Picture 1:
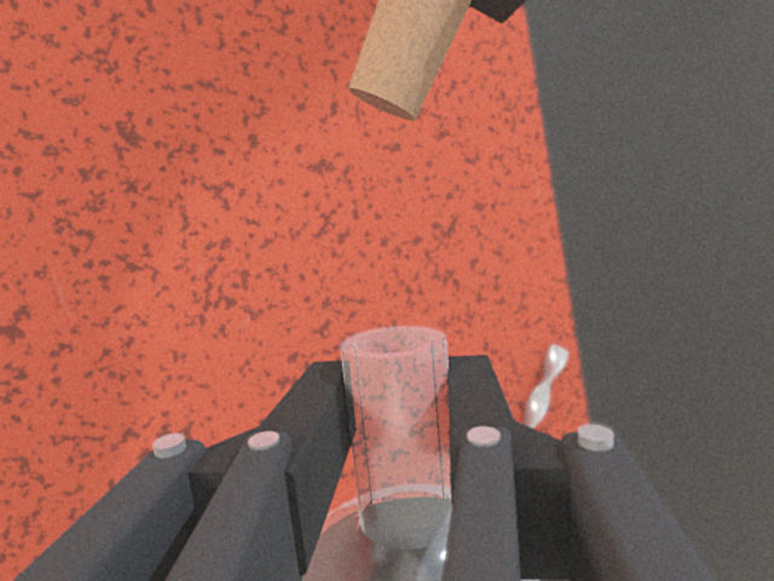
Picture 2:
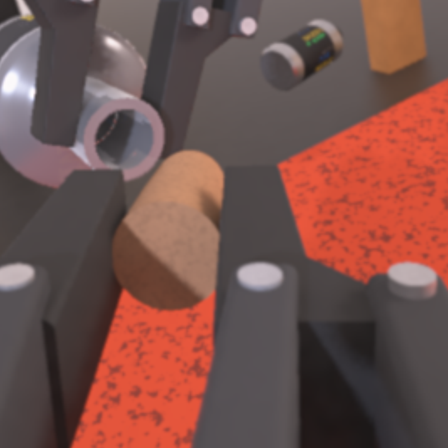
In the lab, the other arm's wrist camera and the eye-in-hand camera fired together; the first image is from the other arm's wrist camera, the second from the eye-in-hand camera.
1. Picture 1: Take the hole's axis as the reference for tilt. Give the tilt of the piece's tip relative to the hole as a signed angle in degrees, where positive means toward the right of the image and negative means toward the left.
-28°
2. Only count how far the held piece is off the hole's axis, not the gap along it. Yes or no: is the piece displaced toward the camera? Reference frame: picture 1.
Yes
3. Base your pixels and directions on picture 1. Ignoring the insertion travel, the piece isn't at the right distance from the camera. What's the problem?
It's too close to the camera.
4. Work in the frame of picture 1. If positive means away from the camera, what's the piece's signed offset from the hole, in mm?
-0.9 mm
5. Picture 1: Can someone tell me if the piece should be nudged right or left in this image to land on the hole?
It should be nudged left.
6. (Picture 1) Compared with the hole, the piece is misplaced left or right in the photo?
Right
